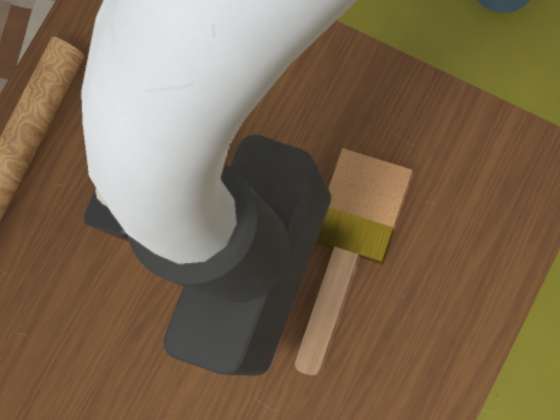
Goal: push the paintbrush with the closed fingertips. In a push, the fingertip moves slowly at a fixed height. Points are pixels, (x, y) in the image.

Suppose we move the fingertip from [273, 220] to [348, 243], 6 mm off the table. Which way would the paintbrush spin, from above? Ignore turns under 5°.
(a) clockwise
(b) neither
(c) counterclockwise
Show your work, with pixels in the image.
In the image, it goes mostly right.
The center of mass is at [350, 243].
The push's line passes through the center of mass.
Pushing right, through the center of mass, slides it with almost no turn.
Answer: b
